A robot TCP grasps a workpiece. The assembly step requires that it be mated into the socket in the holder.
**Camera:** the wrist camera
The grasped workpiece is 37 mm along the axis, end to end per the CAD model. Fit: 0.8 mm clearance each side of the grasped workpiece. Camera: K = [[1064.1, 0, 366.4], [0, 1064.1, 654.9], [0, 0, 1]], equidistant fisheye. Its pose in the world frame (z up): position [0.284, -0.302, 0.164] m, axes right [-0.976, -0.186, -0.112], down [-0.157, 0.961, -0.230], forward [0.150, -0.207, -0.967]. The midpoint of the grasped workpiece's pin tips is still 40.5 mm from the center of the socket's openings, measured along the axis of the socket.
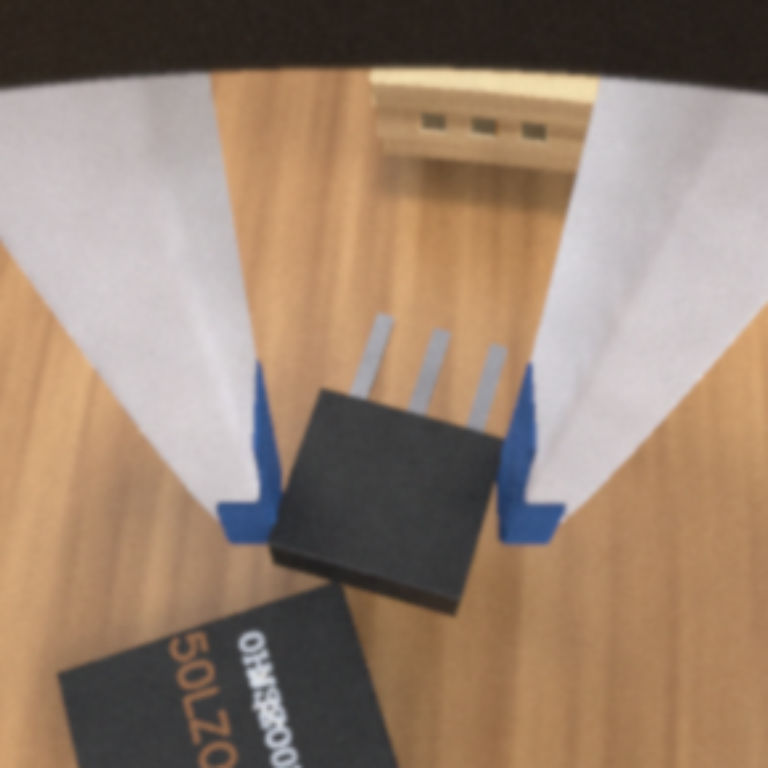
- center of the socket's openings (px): x=482, y=128
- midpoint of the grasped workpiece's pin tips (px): x=442, y=334
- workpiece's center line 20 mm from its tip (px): x=401, y=460
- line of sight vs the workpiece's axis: 60°
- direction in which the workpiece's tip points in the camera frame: [0.29, -0.93, 0.21]
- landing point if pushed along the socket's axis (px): x=482, y=118

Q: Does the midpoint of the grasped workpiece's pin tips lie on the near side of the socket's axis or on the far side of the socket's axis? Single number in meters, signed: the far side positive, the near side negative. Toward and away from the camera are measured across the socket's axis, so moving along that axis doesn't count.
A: -0.0024

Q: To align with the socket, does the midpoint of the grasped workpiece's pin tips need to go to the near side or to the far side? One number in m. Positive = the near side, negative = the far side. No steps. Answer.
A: -0.0024

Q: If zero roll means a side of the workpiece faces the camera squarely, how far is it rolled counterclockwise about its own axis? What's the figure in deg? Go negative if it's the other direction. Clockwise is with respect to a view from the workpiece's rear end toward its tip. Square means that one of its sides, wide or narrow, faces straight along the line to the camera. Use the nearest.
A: 5

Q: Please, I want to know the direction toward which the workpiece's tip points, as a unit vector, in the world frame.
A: [-0.11, -0.99, -0.02]

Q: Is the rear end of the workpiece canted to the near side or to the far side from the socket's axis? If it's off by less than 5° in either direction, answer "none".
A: none

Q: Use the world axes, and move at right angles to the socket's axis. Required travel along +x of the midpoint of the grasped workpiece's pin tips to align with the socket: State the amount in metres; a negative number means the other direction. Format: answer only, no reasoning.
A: 0.0000

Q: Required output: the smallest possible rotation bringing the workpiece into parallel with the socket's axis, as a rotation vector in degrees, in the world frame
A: [-1, 0, 6]

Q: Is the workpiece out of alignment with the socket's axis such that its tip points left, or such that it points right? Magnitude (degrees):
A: 6° right

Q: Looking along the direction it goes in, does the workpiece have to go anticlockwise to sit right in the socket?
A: Yes

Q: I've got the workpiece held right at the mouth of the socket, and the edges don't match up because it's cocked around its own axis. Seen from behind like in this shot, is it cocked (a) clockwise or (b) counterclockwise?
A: a

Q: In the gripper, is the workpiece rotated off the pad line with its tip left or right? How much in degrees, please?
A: 17° right
